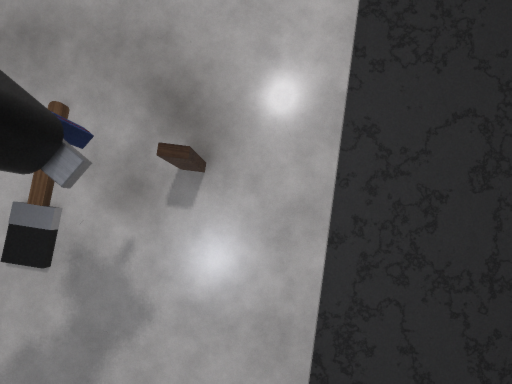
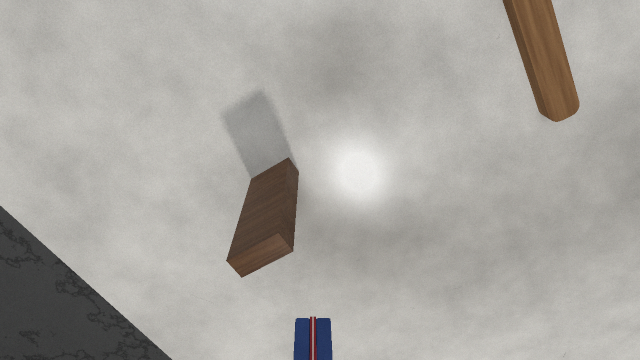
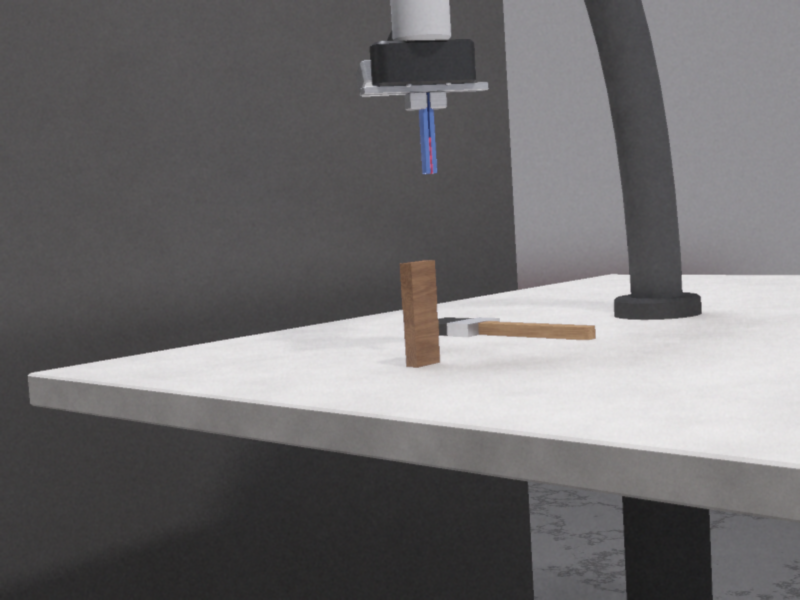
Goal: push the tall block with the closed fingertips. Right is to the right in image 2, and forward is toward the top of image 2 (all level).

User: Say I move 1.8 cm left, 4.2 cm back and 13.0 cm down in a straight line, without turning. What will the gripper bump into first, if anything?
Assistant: The tall block
